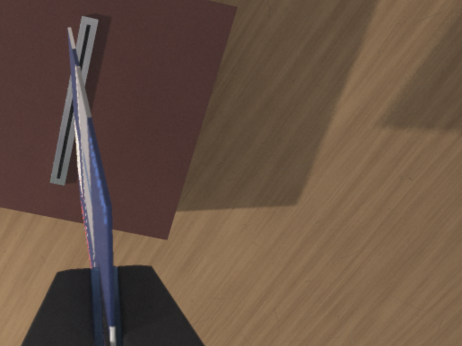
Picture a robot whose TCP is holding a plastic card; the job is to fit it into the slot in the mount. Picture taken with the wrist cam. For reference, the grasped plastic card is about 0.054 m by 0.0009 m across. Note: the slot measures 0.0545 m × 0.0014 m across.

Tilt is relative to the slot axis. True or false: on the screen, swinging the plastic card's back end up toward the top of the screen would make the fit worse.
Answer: False

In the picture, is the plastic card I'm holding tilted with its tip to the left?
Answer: Yes

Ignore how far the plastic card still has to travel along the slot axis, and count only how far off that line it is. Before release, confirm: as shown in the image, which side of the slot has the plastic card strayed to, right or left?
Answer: Right

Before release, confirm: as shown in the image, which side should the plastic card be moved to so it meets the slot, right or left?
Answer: Left

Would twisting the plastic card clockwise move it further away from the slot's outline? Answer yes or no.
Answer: No

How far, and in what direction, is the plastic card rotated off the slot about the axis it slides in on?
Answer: 17 degrees counterclockwise

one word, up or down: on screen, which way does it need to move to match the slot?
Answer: up

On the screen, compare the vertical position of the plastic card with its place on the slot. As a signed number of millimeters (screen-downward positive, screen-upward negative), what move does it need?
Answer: -1.0 mm

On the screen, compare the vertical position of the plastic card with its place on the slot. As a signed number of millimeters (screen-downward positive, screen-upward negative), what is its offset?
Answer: +1.0 mm
